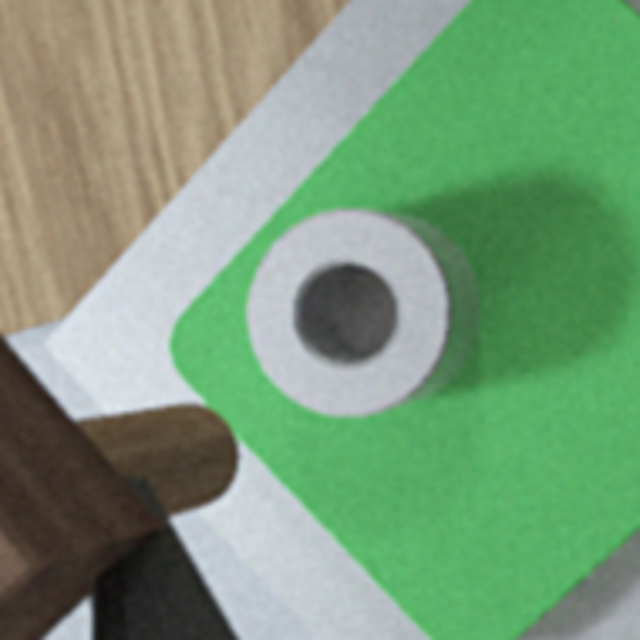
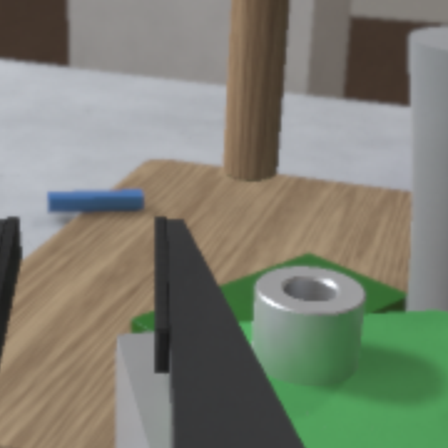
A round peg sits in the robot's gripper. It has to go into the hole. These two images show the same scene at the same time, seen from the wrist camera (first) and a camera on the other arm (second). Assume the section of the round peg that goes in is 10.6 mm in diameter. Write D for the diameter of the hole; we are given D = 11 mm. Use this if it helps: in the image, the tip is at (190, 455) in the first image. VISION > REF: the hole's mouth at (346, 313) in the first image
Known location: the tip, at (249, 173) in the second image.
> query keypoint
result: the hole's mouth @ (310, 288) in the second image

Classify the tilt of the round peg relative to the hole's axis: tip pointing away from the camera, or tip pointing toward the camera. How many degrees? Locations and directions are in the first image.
0.0°
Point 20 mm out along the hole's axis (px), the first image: (295, 317)
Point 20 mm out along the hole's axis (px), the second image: (318, 198)
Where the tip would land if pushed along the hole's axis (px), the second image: (242, 300)
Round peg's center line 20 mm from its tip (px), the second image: (256, 71)

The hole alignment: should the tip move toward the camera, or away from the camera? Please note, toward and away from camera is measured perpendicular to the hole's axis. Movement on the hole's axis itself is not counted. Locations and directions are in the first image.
Toward

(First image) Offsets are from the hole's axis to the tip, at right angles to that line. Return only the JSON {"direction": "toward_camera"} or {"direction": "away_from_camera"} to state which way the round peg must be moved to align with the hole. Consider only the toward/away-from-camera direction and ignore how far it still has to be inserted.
{"direction": "toward_camera"}
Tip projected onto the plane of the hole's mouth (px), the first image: (271, 433)
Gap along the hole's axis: 27 mm
